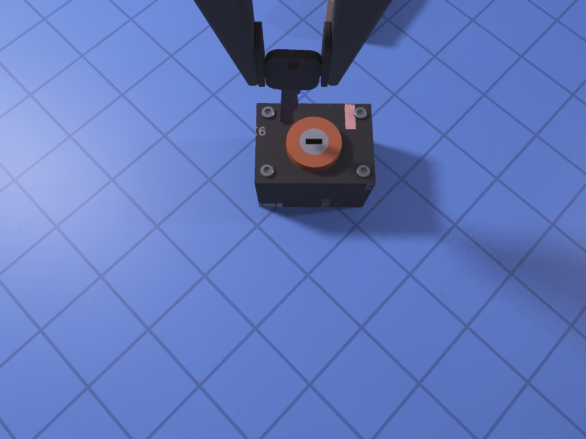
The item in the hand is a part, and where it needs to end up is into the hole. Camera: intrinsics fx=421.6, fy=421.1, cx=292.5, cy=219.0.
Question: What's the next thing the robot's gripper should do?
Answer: Swing the part's top 3° to the left and 2° further from the camera, pivoting on its tip. Shift the part 11.7 mm to the right and 2.0 mm nearer to the camera. Then slide it straight in.
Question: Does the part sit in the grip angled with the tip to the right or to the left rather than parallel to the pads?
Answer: left
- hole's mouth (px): [314, 141]
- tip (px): [287, 122]
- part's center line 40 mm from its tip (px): [293, 65]
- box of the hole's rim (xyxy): [305, 138, 322, 144]
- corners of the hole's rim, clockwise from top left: [305, 138], [322, 138], [322, 144], [305, 144]
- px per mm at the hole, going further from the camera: 2.1
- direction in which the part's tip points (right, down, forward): [-0.06, 0.24, 0.97]
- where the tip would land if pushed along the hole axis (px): [287, 135]
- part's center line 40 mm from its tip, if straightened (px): [288, 61]
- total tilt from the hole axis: 3°
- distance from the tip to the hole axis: 11.9 mm
